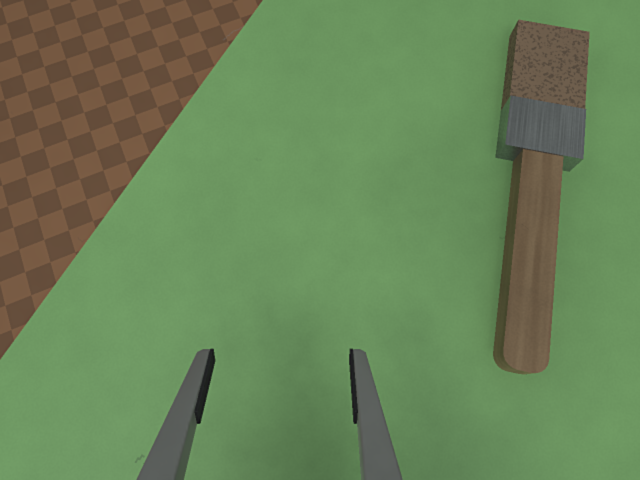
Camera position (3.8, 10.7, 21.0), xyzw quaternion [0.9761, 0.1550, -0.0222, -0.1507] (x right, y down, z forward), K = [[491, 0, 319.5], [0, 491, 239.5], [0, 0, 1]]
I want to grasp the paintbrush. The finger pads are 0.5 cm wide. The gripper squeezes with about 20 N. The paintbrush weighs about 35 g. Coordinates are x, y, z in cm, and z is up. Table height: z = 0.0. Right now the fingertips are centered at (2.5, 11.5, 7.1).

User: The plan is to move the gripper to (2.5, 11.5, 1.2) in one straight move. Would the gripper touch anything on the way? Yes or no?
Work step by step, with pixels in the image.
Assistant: Path of the gripper's tip: (282, 354) to (292, 366)
Height above the table: 7.1 cm to 1.2 cm
Nothing is in the way.
Answer: No

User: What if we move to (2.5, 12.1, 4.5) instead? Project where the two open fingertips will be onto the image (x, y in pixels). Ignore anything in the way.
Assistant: (237, 341) and (350, 341)

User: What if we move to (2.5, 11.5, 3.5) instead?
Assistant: (235, 362) and (342, 362)
